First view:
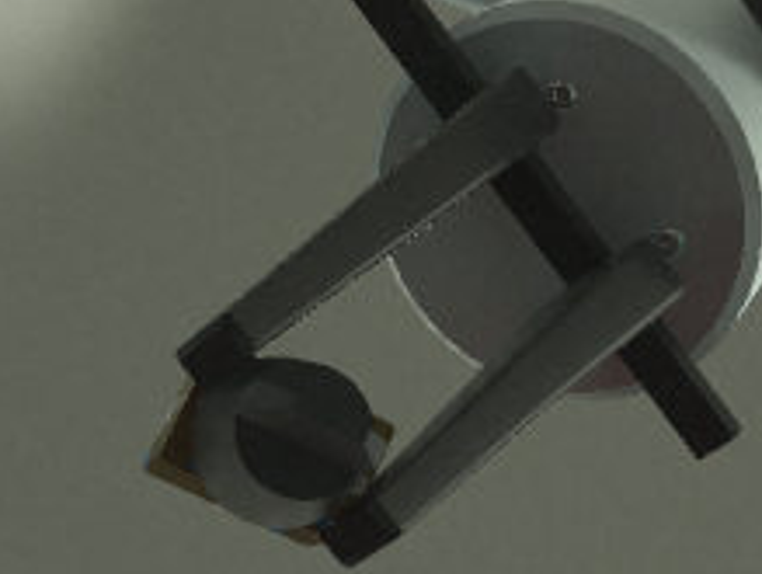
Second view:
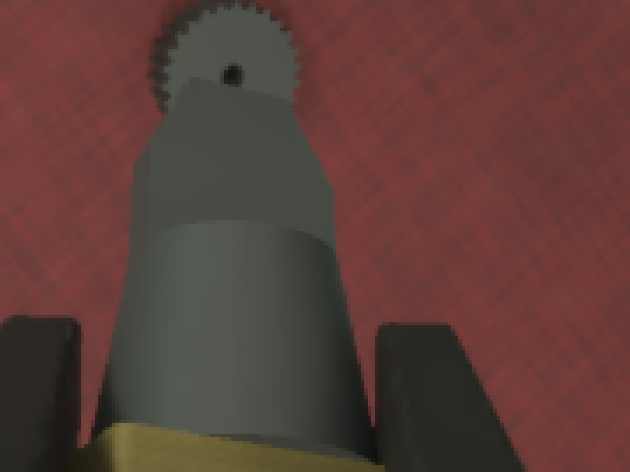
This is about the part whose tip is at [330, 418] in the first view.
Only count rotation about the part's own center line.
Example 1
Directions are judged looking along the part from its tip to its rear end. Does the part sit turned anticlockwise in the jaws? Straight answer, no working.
Yes

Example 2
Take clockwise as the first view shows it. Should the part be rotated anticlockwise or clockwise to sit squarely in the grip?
Clockwise

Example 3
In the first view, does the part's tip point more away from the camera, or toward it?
Toward
